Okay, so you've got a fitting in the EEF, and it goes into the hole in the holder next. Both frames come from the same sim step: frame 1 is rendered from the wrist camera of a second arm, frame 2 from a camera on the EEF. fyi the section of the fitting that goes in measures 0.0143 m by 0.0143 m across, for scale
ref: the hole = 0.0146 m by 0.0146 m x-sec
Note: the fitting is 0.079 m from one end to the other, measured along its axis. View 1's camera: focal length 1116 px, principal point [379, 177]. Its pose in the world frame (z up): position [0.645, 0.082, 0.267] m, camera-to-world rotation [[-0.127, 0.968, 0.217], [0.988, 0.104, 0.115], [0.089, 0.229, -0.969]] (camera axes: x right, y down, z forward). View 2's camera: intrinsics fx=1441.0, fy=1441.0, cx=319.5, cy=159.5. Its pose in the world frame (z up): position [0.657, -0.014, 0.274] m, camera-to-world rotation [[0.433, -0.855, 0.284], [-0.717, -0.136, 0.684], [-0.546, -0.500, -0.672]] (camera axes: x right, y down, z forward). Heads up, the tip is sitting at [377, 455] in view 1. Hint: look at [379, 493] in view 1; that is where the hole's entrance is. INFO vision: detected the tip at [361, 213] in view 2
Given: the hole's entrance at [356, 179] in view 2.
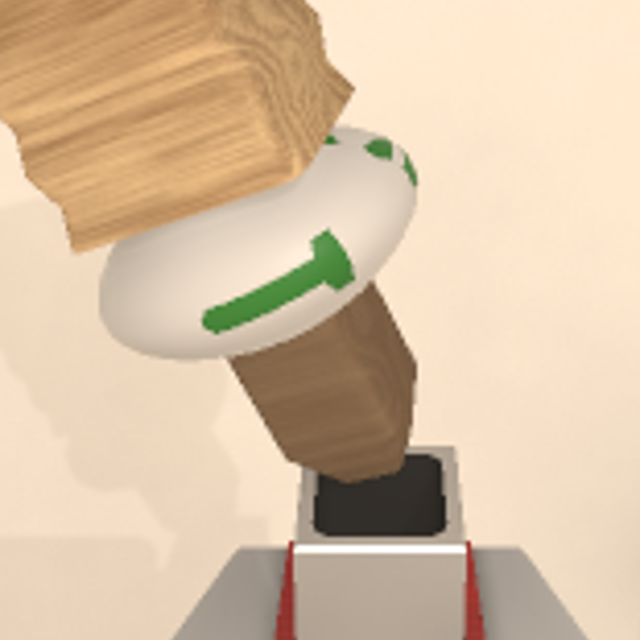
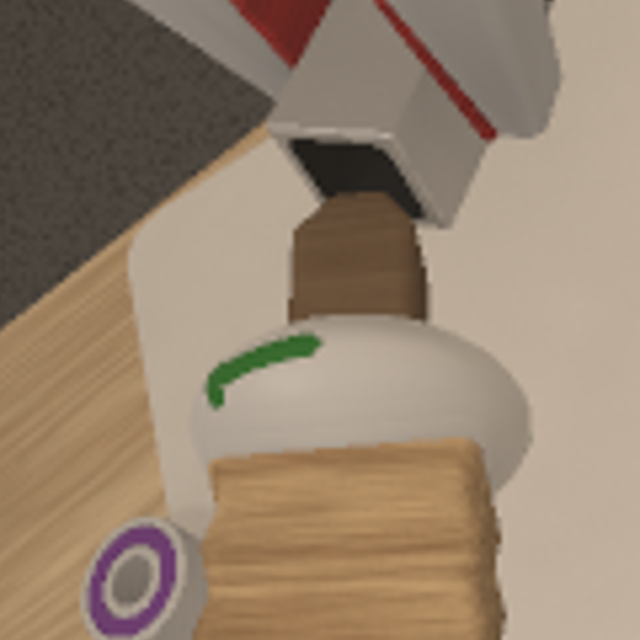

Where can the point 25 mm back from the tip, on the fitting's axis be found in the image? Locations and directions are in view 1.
[279, 278]
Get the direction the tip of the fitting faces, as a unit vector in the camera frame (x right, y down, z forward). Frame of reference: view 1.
[0.42, 0.84, 0.34]
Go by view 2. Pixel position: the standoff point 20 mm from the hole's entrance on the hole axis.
[287, 317]
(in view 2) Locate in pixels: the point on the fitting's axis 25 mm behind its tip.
[360, 388]
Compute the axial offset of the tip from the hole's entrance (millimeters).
2.5
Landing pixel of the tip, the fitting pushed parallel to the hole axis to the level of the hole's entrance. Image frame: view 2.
[369, 196]
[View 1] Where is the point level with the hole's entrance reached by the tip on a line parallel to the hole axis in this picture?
[377, 473]
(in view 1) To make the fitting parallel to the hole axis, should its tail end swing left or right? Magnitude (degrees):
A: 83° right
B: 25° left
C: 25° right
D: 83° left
C
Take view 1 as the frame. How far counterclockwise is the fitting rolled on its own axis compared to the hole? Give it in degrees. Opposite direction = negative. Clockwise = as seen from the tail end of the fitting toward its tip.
-13
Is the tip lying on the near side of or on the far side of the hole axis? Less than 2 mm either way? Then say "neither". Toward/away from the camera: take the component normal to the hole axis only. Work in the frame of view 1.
Far side
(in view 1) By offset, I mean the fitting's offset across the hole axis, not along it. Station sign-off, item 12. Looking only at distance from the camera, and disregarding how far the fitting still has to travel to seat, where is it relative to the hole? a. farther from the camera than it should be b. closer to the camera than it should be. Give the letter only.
a
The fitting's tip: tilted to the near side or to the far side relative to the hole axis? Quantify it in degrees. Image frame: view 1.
0°
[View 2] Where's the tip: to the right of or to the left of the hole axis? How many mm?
2.4 mm right
